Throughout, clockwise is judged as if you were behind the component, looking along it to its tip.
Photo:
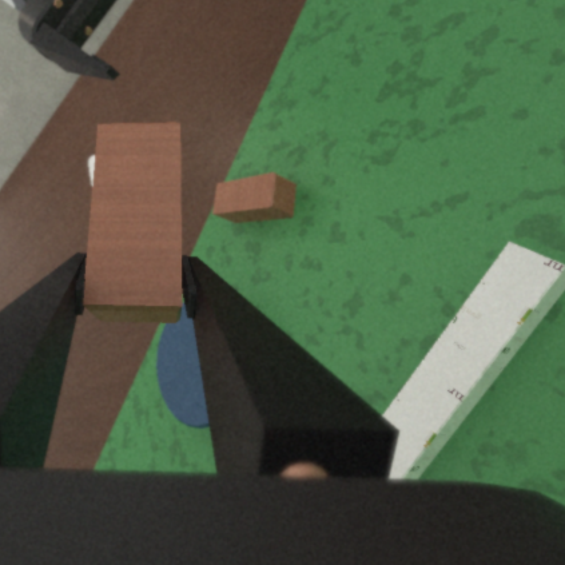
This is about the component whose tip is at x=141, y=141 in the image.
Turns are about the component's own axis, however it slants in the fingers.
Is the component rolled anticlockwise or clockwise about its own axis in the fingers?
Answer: anticlockwise
